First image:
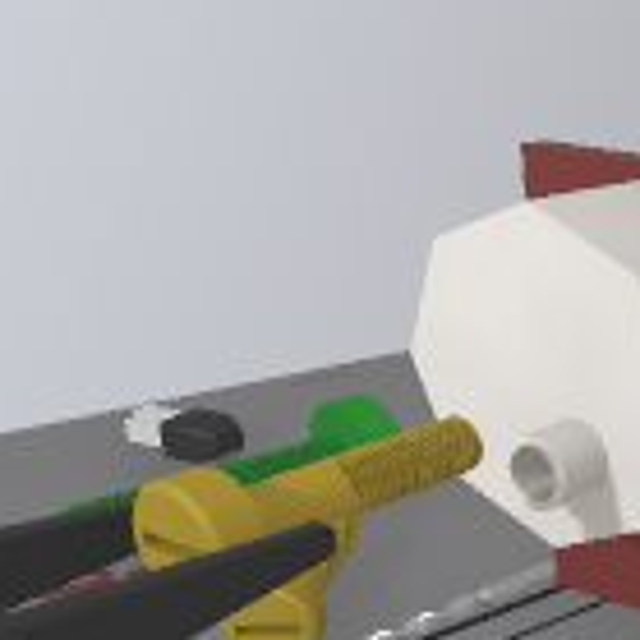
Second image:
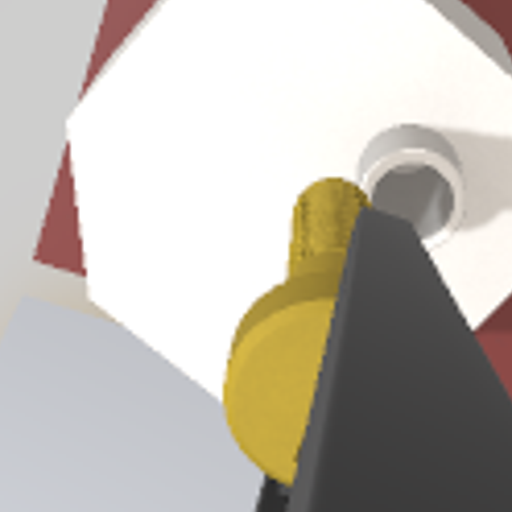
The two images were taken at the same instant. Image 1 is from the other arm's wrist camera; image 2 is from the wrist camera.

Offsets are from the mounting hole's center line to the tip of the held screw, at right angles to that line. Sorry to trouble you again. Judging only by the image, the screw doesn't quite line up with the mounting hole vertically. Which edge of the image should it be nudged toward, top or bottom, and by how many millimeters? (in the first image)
Bottom, 9.7 mm
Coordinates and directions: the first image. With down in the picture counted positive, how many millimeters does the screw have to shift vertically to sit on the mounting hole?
9.7 mm
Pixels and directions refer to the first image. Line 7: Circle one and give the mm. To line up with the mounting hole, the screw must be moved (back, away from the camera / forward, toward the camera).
Back, away from the camera, 4.8 mm
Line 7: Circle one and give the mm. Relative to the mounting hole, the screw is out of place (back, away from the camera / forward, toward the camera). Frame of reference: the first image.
Forward, toward the camera, 4.8 mm
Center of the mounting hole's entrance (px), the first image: [532, 474]
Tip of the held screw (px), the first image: [462, 442]
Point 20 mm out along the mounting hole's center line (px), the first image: [449, 509]
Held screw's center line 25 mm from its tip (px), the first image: [341, 486]
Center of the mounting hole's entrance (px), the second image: [412, 202]
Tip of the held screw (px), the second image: [333, 214]
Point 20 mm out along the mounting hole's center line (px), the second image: [420, 253]
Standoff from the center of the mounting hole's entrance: 0.0153 m
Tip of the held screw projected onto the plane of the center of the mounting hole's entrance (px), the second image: [334, 178]
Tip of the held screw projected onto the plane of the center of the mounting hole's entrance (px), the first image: [526, 418]
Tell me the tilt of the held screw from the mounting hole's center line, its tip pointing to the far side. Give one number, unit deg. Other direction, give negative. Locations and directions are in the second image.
0
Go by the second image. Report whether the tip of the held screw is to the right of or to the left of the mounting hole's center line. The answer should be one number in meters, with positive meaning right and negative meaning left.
-0.0101
